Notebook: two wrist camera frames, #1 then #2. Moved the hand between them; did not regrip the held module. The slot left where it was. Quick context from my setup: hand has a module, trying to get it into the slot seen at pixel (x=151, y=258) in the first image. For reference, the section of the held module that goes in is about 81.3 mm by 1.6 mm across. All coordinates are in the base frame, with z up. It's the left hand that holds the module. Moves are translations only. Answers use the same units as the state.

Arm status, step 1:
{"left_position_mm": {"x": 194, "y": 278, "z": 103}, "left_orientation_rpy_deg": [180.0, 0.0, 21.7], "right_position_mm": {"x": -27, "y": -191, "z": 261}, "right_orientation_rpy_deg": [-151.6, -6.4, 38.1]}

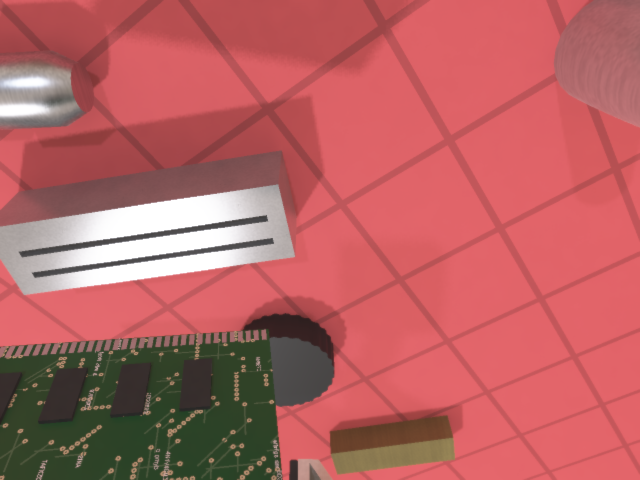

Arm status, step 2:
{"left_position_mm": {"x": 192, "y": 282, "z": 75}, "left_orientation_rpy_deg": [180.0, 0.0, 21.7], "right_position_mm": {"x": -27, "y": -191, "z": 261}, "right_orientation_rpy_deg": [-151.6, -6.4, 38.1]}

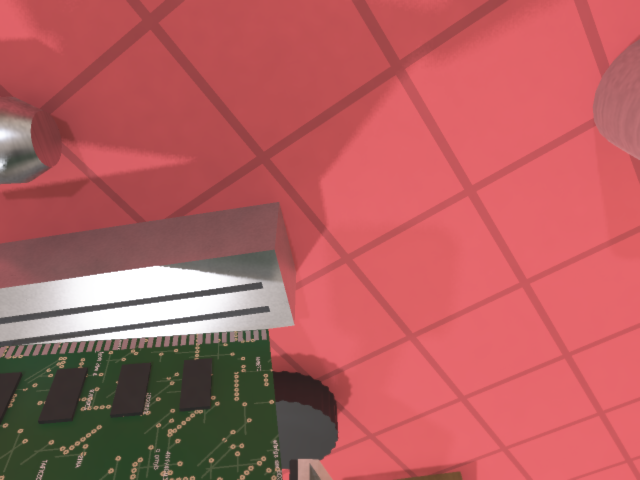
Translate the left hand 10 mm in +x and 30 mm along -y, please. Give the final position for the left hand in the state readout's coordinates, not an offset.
{"x": 202, "y": 252, "z": 75}
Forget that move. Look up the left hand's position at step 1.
{"x": 194, "y": 278, "z": 103}
